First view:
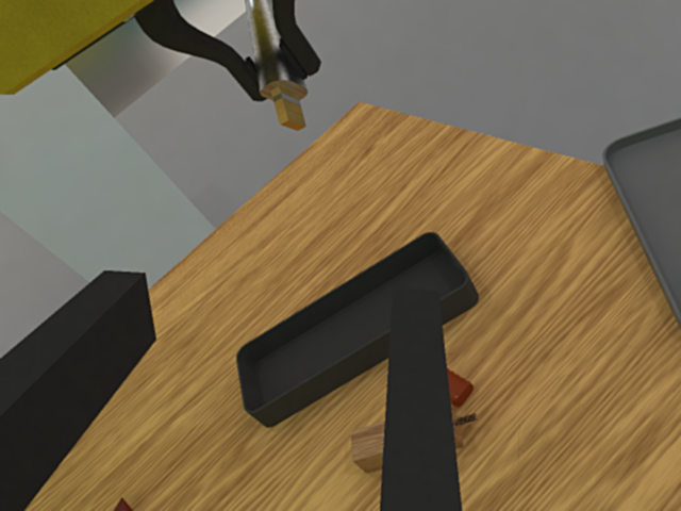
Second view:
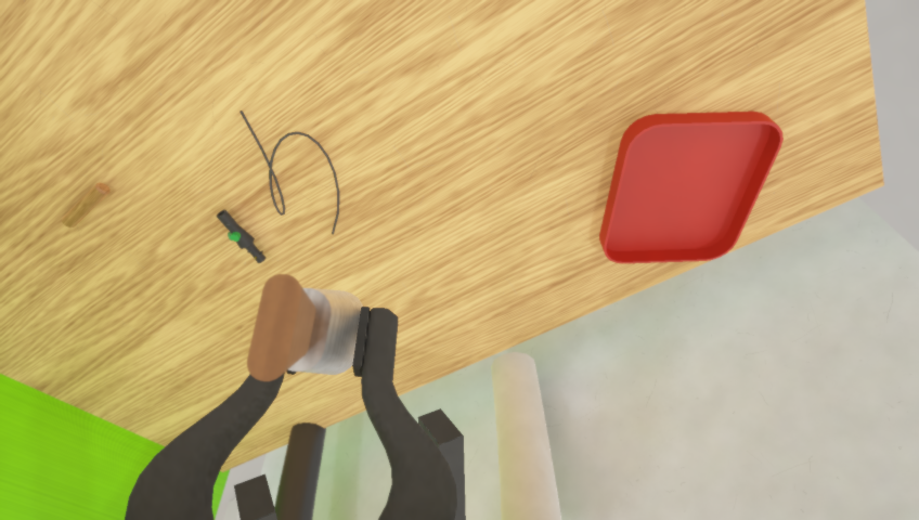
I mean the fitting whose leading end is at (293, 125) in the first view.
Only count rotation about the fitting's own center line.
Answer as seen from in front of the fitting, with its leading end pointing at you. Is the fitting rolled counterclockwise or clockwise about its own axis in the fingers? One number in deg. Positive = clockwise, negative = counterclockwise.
-7
